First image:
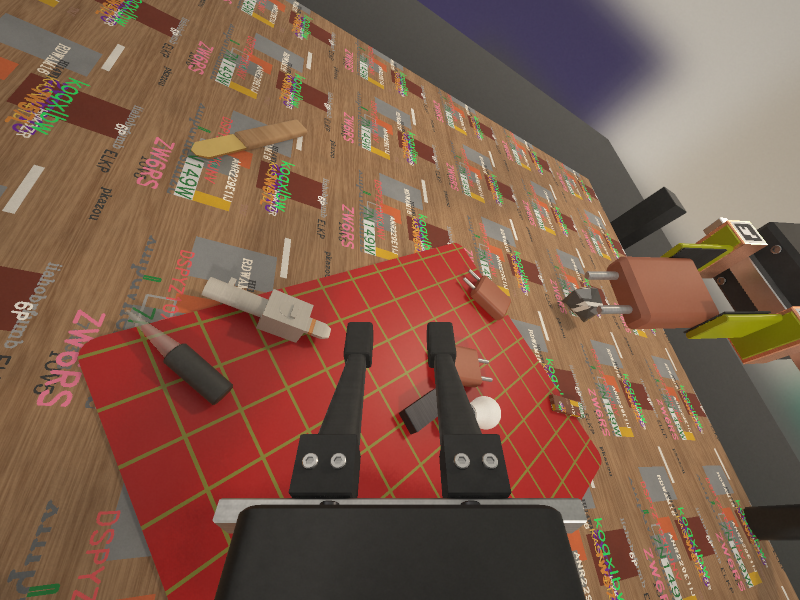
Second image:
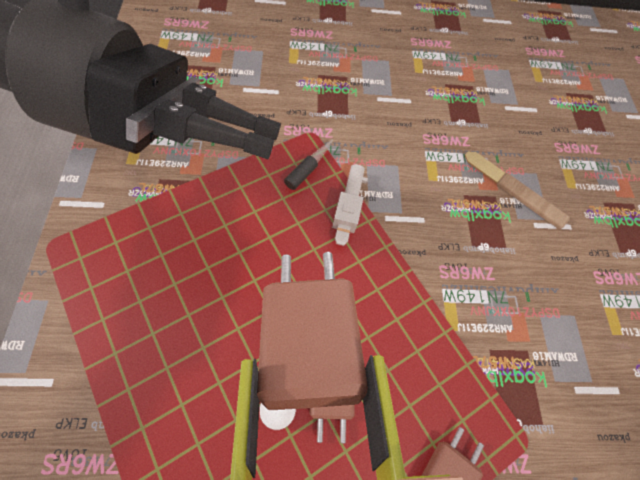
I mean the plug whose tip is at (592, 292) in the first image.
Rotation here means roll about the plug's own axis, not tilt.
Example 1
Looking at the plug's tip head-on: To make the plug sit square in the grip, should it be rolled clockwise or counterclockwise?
counterclockwise
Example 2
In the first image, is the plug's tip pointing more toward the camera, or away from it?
toward
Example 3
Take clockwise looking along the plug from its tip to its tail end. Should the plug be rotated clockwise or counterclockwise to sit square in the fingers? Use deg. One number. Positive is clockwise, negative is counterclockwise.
-5
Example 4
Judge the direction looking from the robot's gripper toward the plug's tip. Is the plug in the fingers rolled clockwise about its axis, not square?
no
